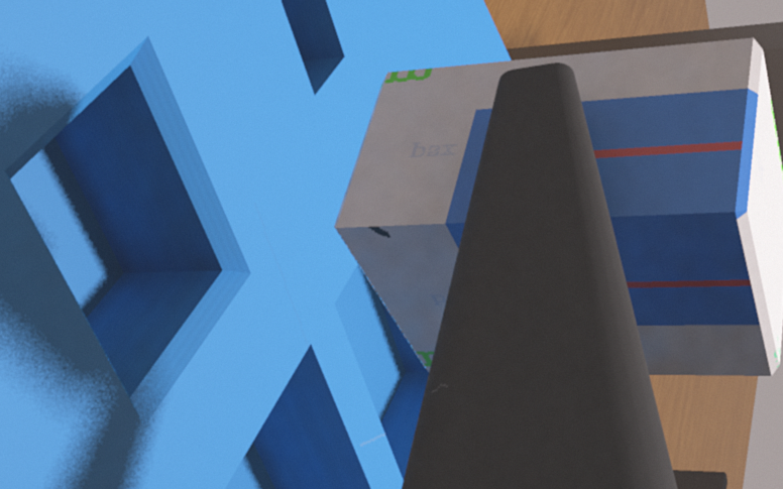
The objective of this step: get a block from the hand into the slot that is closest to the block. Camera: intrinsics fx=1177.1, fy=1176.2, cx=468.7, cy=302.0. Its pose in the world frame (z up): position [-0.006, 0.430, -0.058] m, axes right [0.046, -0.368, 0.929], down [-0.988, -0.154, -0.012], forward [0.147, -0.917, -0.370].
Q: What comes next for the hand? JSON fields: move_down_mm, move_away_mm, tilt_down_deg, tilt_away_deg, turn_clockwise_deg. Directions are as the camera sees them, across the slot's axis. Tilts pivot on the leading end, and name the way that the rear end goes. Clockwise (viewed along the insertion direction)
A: {"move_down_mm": -0.8, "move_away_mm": -0.5, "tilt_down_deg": 0, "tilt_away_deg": 0, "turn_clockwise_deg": 17}
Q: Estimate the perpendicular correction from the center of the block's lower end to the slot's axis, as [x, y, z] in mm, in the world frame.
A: [0.7, 0.7, 0.0]
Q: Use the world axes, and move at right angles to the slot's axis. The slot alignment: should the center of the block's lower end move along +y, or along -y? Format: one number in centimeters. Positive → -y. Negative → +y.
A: -0.07
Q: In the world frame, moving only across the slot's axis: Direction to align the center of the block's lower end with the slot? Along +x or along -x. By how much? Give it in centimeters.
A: 0.07 cm +x
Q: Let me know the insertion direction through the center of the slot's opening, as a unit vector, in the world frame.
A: [0.00, 0.00, -1.00]
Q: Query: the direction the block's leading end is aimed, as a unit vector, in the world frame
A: [0.00, 0.00, -1.00]
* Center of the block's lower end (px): (402, 227)
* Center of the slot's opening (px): (146, 229)
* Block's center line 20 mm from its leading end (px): (613, 219)
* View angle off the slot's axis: 53.1°
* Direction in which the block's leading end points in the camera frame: [-0.93, 0.01, 0.37]
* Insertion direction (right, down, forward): [-0.93, 0.01, 0.37]
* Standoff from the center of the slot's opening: 2.81 cm
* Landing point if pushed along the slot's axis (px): (150, 237)
